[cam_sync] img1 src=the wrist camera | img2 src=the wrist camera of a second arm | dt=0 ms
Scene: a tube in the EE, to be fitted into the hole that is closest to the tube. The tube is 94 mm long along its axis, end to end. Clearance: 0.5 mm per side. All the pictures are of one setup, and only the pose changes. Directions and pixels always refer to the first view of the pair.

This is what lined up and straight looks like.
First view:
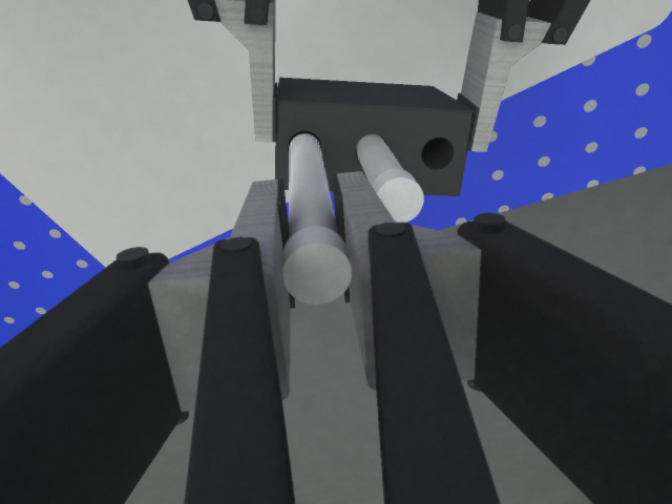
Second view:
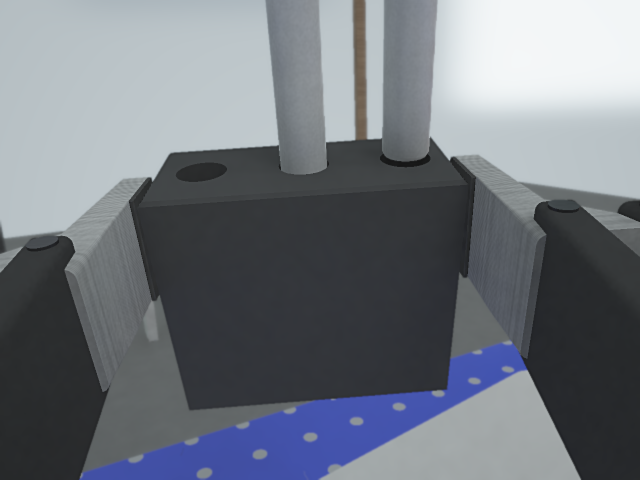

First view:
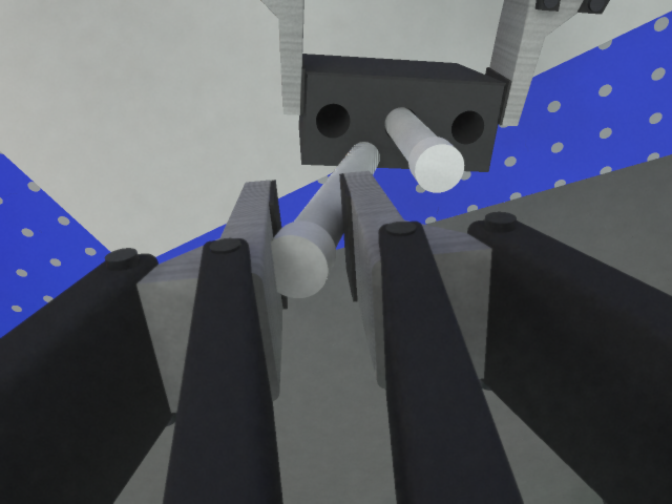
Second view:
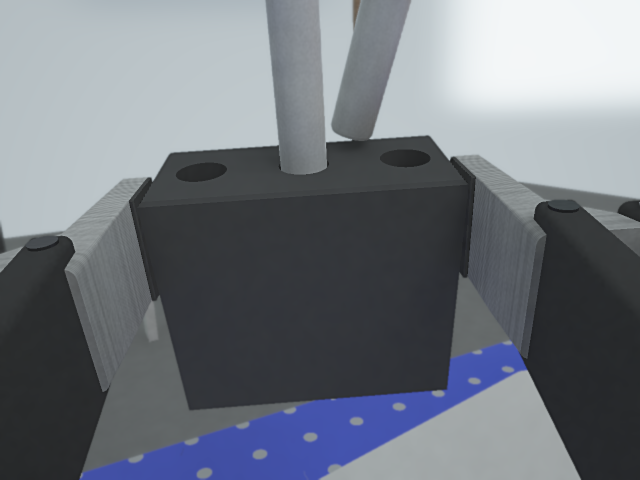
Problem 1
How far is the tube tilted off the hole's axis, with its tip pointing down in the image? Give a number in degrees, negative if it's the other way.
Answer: +3

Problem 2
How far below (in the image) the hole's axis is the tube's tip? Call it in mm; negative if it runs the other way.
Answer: +11.8

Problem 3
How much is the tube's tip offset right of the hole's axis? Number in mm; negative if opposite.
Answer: +10.7
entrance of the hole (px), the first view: [333, 121]
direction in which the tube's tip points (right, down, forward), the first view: [0.19, -0.38, 0.90]

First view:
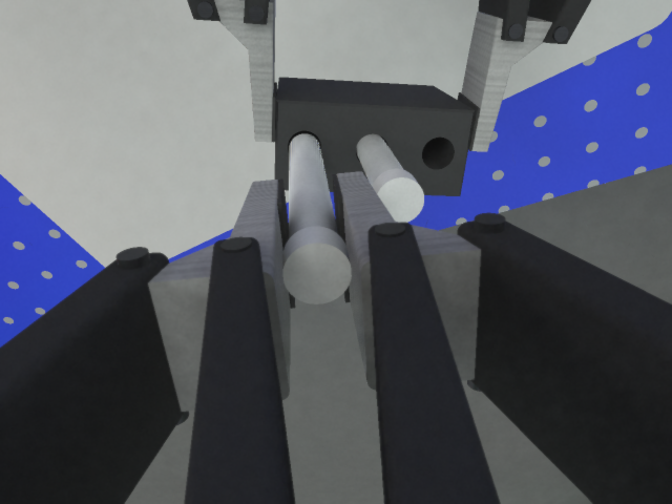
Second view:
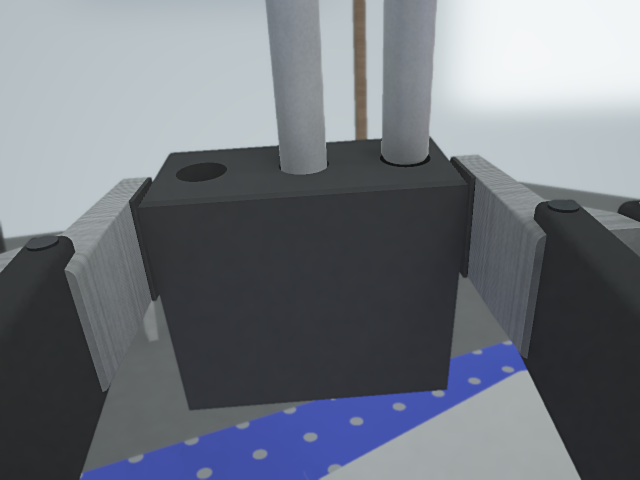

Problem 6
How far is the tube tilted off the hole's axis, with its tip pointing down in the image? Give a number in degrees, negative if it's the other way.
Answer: 0

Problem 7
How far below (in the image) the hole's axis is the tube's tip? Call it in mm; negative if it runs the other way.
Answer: +0.3

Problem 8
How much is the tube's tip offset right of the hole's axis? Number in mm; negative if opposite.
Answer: 0.0
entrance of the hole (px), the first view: [304, 147]
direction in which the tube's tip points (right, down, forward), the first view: [-0.08, -0.43, 0.90]
